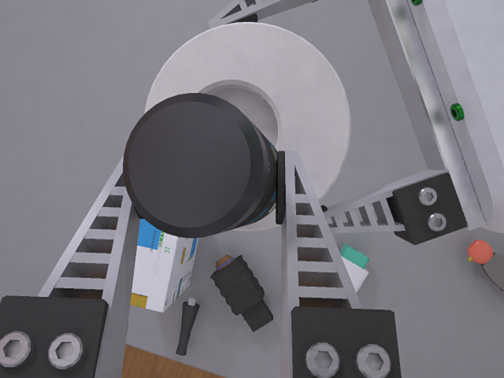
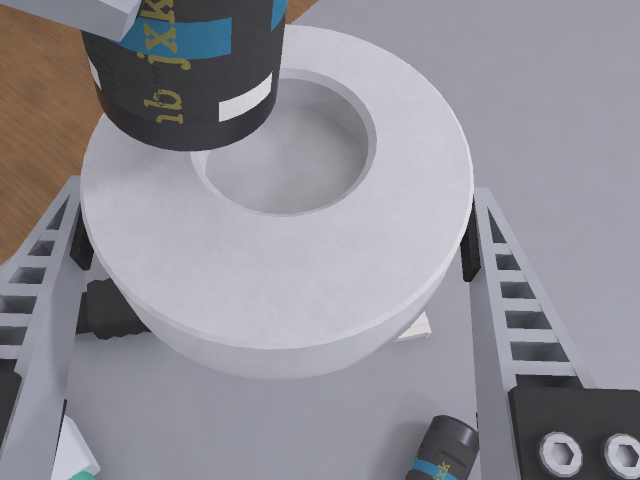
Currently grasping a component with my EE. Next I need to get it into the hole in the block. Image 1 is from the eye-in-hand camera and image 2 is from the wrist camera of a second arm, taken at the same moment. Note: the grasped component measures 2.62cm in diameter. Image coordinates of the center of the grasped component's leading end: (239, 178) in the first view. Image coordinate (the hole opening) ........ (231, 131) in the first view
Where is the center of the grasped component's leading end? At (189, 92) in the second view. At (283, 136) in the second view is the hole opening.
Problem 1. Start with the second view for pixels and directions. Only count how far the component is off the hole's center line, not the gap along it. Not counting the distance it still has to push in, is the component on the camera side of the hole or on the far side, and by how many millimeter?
On the far side, 4.4 mm.

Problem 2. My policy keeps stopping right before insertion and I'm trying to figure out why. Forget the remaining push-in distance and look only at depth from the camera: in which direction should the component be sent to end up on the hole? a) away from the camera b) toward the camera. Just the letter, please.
b

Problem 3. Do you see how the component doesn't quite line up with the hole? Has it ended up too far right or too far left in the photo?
It's ended up too far left.

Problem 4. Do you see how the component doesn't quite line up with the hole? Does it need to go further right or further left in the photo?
It needs to go further right.

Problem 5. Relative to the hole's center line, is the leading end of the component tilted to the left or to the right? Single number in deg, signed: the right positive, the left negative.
-7

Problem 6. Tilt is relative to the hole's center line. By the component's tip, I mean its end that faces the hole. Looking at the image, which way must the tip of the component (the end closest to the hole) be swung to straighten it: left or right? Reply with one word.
right
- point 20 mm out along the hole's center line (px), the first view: (221, 126)
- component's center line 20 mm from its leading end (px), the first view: (224, 174)
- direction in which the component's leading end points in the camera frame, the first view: [0.16, 0.04, 0.99]
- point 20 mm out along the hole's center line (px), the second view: (278, 41)
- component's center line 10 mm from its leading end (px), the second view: (186, 39)
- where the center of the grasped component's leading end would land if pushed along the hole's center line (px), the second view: (198, 126)
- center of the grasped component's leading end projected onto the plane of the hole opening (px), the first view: (242, 177)

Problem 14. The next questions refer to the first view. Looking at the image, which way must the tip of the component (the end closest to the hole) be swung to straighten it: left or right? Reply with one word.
left

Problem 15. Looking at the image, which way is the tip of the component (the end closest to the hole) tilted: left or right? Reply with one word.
right
